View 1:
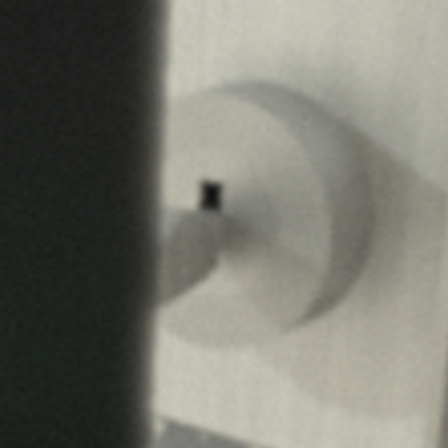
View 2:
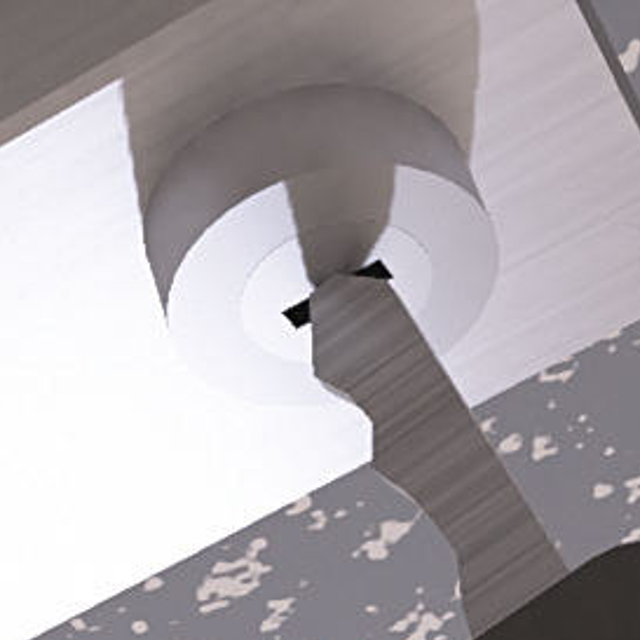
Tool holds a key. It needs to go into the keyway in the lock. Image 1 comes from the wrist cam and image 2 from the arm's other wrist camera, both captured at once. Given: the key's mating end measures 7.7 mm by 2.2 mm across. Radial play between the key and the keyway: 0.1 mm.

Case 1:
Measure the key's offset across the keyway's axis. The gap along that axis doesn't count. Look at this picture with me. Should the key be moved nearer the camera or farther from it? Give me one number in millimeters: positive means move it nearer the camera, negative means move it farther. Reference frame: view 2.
-0.8 mm
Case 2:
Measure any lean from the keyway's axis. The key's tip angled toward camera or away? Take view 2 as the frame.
away
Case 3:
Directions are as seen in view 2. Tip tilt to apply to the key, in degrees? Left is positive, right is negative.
-8.7°
